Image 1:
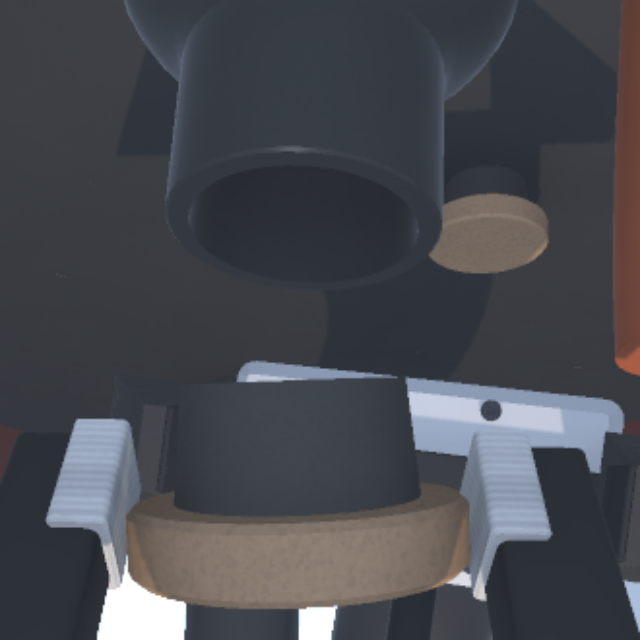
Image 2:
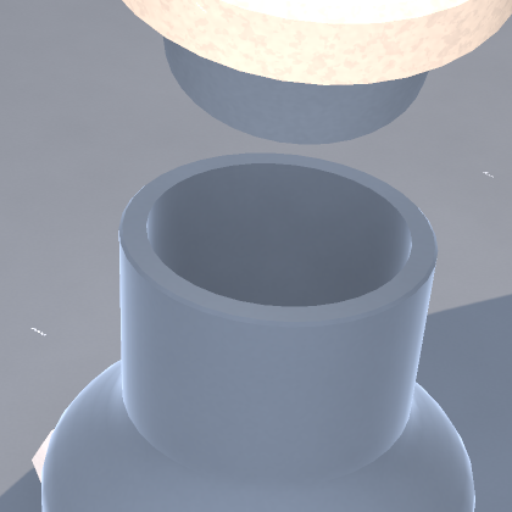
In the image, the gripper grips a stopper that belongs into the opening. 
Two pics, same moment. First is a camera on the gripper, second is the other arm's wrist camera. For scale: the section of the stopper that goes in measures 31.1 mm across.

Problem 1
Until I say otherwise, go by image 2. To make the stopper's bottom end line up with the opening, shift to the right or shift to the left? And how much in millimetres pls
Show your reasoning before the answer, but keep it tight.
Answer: Leading end at [297, 44], opening at [280, 229]
Gap along the axis ≈ 22.4 mm
Pushed straight in, it lands at [283, 220]
Its miss has a component of 2.7 px to the right
Scale that way ≈ 8.39 px/mm
Offset = 2.7 / 8.39 = 0.3 mm
Answer: left, 0.3 mm
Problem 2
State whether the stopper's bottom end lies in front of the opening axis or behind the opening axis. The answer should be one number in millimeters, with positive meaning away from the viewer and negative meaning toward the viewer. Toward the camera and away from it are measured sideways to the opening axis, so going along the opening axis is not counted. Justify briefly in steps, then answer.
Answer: Image 2: leading end at [297, 44], opening at [280, 229]
Image 1: leading end at [292, 381], opening at [303, 231]
Let g be the gap along the axis, d the offset away from image 2's camera, and s the offset to the right in image 2
s ≈ 0.3 mm
In image 2 it looks 20.0 mm out along the axis: 0.85 g + 0.53 d = 20.0
In image 1 it looks 18.6 mm out along the axis: 0.87 g - 0.47 d - 0.11 s = 18.6
Solving: g = 22.4 mm, d = 1.8 mm
Answer: 1.8
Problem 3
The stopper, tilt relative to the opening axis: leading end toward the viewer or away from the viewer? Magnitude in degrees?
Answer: away, 20°
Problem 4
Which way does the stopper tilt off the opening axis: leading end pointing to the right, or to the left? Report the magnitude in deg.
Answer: left, 2°
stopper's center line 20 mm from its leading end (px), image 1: [298, 535]
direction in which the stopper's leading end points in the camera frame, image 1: [-0.04, -1.00, -0.06]
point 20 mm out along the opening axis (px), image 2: [292, 72]
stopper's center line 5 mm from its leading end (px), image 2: [301, 9]
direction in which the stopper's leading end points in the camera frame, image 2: [-0.11, 0.53, 0.84]
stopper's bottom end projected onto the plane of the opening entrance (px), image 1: [302, 224]
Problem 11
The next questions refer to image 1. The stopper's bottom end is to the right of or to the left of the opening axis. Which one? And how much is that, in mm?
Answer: left, 0.1 mm
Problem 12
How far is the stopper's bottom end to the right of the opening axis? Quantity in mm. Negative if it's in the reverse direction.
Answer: -0.1
